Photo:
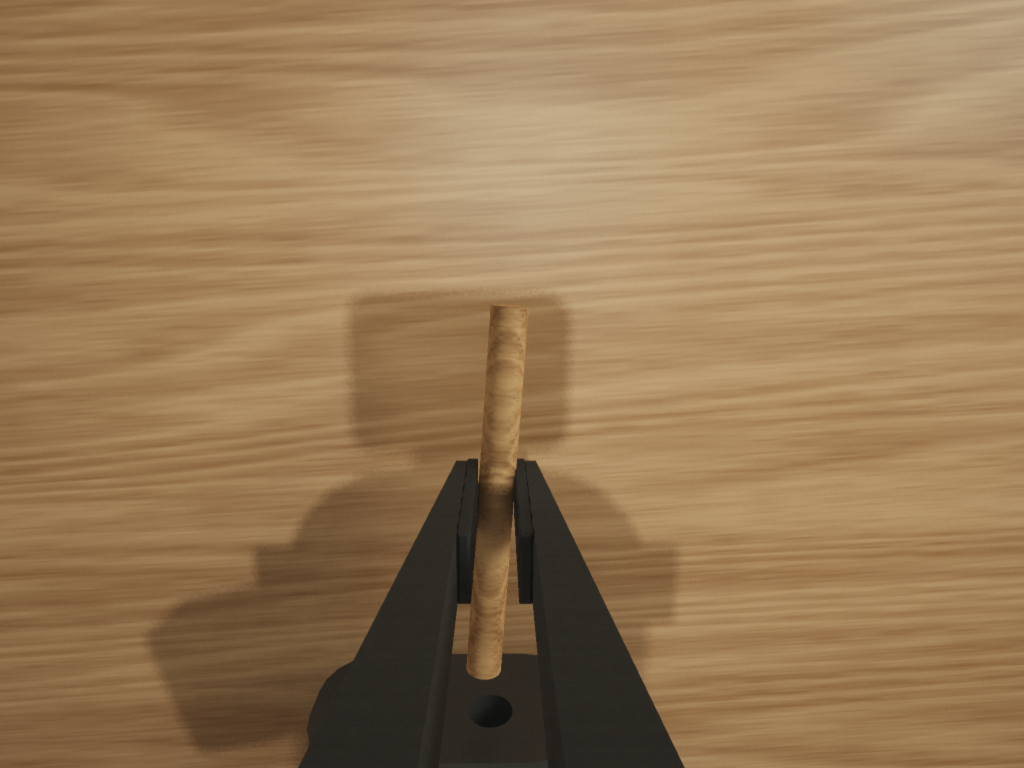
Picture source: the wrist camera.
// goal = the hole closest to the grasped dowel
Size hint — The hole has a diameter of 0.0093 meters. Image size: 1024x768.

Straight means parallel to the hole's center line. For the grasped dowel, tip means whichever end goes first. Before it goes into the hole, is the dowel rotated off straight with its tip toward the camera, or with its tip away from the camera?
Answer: It's rotated with its tip toward the camera.
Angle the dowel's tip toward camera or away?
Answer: away
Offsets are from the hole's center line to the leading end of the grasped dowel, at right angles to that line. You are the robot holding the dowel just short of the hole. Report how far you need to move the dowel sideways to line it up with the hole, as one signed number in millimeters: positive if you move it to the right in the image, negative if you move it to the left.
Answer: +1 mm
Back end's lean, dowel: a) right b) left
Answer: a
